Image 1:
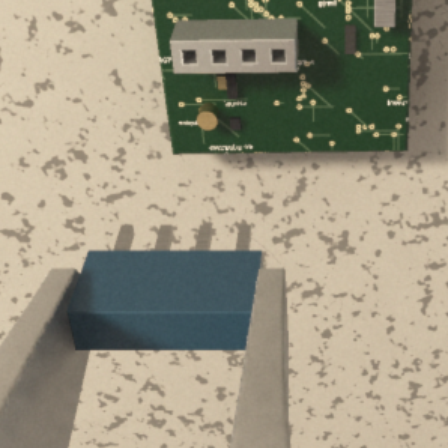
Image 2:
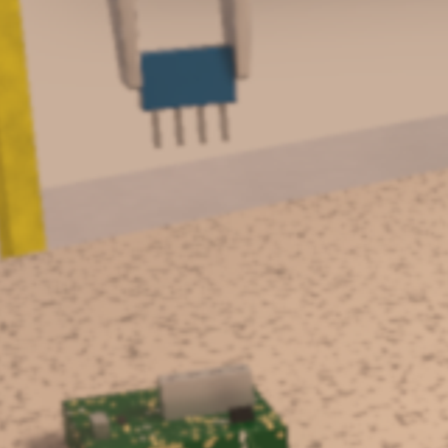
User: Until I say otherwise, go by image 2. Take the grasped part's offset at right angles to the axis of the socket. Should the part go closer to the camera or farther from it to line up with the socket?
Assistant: Closer

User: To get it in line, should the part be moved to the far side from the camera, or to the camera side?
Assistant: To the camera side, 2 mm.

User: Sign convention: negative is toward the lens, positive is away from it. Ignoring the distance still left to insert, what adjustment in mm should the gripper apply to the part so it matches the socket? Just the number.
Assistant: -2

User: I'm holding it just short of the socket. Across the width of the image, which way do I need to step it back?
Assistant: To the left.
